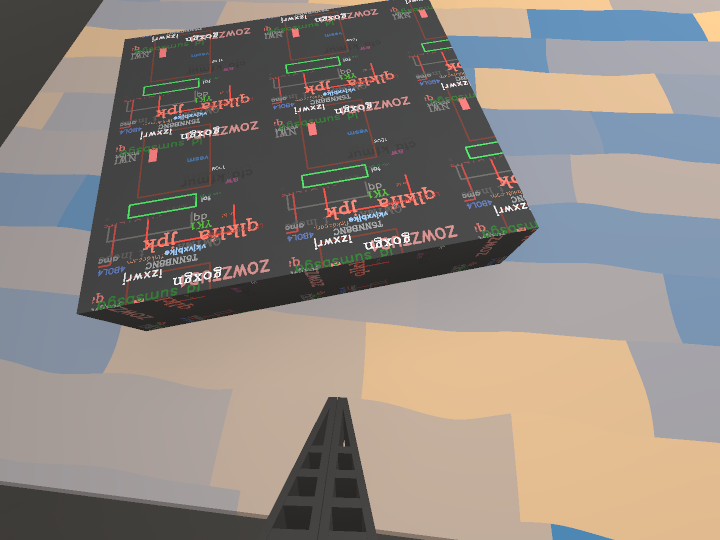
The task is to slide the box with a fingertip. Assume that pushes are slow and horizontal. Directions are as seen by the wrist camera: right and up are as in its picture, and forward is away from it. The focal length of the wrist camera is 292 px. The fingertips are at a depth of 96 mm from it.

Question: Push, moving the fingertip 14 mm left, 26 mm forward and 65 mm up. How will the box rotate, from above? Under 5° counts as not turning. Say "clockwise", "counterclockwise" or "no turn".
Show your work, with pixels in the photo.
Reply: The push goes from (338, 412) to (310, 226).
In the photo, it goes mostly up.
The center of mass is at (301, 144). Projected to the push's height, it's at (296, 125).
The push's line passes through the center of mass.
Pushing up, through the center of mass, slides it with almost no turn.
Answer: no turn

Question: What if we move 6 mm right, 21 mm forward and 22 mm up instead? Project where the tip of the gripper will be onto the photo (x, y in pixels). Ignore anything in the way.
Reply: (356, 331)

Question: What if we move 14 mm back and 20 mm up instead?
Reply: (334, 365)
